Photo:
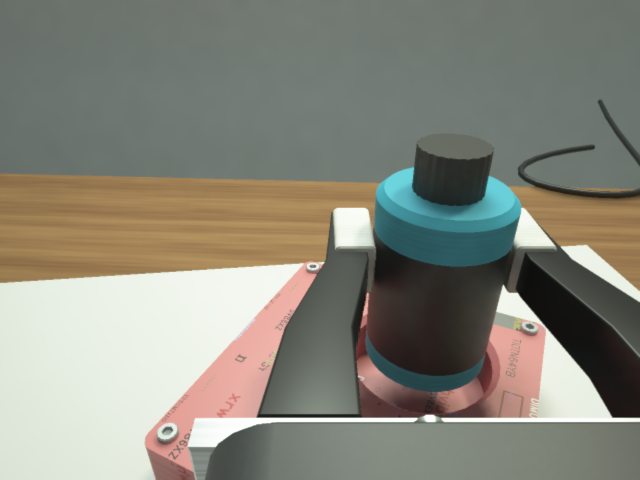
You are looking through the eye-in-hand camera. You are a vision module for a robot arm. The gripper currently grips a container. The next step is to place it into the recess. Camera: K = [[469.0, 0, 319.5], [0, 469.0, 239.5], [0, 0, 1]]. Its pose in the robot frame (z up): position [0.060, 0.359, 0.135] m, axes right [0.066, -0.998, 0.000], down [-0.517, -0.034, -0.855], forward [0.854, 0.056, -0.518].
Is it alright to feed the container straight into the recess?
Yes. It's lined up and straight, so guide it straight in.

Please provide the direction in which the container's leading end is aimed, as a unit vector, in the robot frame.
[0.00, 0.00, -1.00]

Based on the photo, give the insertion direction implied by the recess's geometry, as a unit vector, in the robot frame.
[0.00, 0.00, -1.00]

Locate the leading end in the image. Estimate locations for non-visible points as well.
[422, 350]

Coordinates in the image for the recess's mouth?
[420, 351]

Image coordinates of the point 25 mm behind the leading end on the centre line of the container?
[432, 288]

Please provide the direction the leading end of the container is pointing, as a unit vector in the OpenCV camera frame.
[0.00, 0.86, 0.52]

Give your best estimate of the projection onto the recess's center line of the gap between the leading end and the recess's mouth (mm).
2.7

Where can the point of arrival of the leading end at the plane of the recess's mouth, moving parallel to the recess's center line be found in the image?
[421, 357]

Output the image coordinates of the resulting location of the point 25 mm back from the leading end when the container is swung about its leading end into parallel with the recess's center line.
[432, 288]
